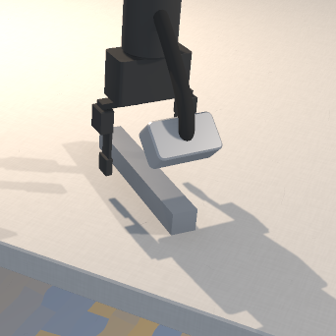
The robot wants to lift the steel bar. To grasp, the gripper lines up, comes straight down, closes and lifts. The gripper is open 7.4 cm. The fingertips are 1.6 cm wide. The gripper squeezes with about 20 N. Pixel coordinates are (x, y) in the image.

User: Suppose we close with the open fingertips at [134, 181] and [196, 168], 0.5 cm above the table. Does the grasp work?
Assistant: No
